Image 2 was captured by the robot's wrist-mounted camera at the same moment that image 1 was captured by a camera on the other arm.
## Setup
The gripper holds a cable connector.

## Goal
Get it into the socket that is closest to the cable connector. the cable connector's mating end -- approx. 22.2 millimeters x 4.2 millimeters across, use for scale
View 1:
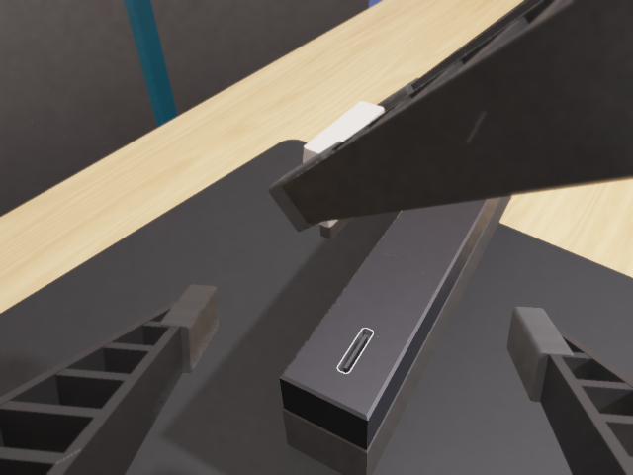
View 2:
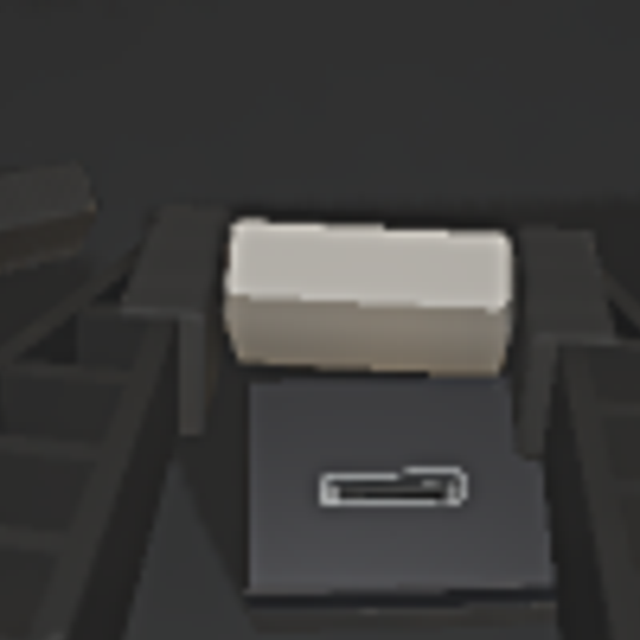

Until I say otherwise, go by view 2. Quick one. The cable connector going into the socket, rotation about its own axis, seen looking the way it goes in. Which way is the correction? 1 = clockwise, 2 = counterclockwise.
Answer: 2

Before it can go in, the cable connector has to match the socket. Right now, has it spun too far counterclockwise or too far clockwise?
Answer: clockwise

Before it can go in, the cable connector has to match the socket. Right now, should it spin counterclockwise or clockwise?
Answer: counterclockwise

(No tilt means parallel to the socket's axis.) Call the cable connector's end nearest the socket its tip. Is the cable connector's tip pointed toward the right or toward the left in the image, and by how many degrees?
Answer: Toward the right, 2°

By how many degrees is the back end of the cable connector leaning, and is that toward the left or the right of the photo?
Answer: 2°, toward the left.

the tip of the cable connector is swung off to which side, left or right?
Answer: right

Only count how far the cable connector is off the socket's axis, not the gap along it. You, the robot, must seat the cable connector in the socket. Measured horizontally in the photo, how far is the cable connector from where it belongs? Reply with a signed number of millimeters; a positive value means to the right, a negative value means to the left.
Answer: -6 mm

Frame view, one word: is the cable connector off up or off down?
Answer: up
